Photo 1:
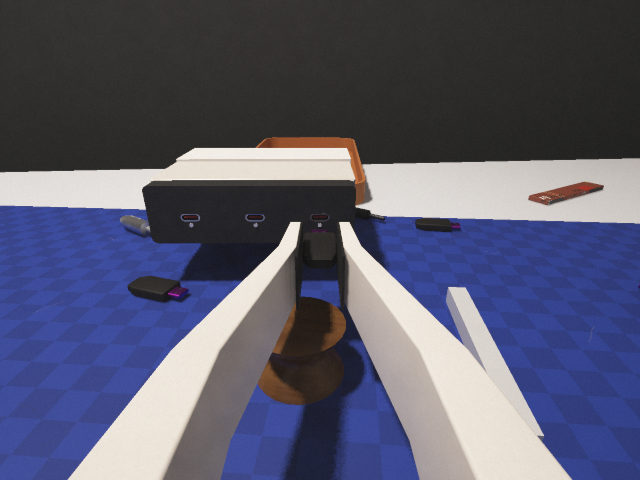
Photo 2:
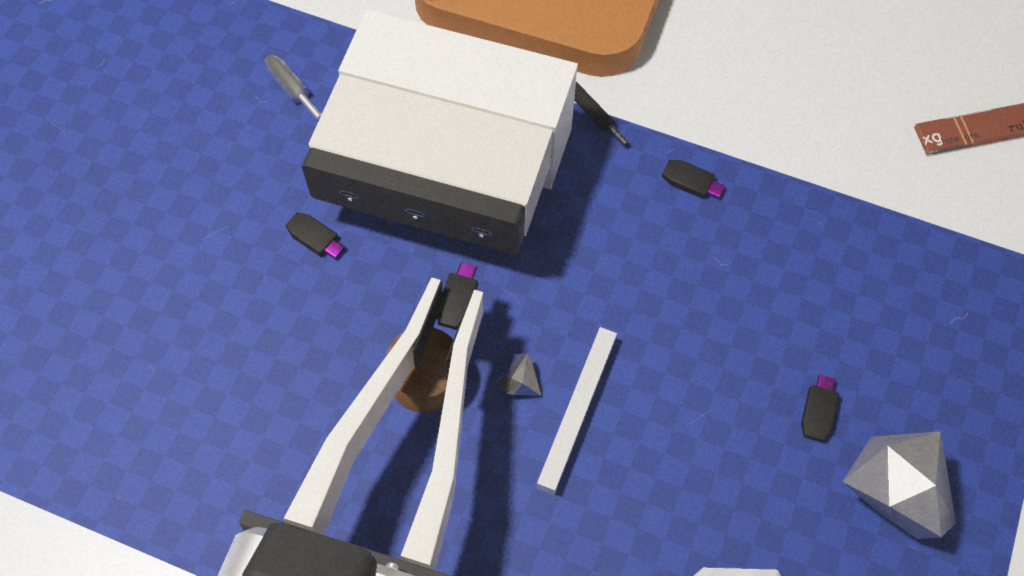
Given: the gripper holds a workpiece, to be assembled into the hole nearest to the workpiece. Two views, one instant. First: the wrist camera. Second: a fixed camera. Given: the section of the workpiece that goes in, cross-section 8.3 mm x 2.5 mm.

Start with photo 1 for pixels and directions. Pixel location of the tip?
(319, 231)

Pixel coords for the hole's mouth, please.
(319, 217)

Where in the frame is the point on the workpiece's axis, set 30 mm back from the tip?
(320, 262)

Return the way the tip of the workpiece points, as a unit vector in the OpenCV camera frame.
[-0.01, -0.41, 0.91]

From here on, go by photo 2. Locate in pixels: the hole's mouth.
(481, 231)

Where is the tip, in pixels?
(468, 265)

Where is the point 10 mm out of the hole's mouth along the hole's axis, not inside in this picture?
(474, 249)

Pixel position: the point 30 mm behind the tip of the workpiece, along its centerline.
(448, 322)

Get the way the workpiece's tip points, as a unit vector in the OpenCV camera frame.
[0.29, -0.86, 0.41]

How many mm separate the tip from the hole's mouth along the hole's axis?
18.5 mm

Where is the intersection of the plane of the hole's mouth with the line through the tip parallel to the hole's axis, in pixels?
(481, 231)

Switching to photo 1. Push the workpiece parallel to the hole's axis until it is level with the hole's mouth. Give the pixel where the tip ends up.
(319, 217)
